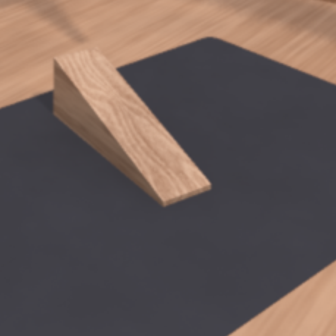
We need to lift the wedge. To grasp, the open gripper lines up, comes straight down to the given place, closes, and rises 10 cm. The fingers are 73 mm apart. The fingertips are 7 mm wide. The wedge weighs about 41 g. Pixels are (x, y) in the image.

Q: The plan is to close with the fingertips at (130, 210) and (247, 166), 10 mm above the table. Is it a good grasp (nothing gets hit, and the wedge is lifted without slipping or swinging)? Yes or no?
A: No
